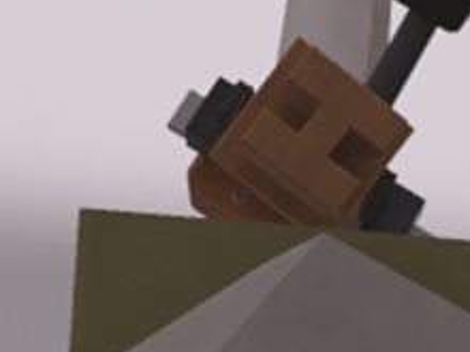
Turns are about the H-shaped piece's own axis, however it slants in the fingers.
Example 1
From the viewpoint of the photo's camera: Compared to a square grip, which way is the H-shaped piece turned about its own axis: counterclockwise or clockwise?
clockwise
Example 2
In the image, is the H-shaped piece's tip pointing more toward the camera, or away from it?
toward
